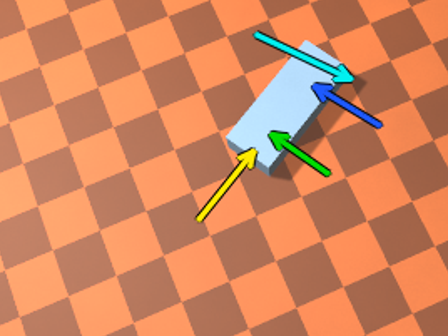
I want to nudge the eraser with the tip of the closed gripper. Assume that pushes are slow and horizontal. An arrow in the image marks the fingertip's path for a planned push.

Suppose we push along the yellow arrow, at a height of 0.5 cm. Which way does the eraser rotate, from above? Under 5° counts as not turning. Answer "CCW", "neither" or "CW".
neither
